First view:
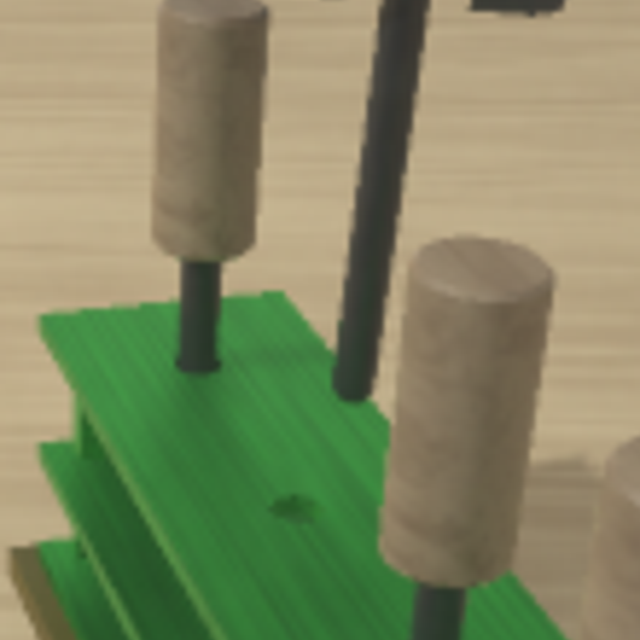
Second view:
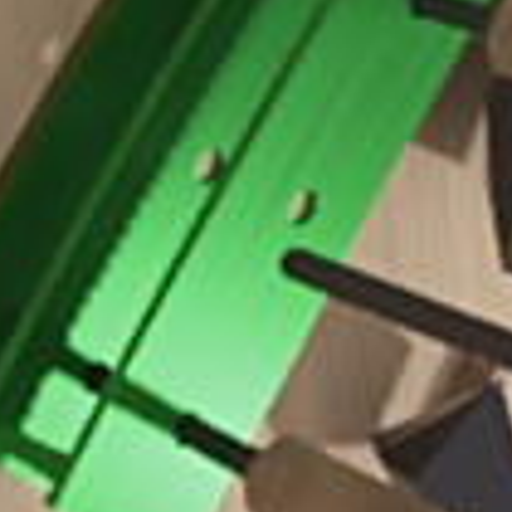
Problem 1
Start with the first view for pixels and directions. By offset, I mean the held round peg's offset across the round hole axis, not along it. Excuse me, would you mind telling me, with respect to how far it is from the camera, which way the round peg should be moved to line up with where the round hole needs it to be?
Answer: Nearer the camera

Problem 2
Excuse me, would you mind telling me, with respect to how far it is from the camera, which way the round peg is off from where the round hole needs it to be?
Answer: Too far from the camera

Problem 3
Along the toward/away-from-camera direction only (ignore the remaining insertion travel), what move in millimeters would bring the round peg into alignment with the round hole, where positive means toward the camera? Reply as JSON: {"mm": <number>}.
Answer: {"mm": 10}

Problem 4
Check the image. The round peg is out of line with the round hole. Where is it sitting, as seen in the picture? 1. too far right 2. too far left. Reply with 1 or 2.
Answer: 1

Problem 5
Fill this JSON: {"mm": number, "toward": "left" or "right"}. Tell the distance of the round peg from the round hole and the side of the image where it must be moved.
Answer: {"mm": 4, "toward": "left"}

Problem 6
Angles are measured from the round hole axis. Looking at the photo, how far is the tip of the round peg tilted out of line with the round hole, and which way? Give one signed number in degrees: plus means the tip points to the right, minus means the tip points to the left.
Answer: -2°
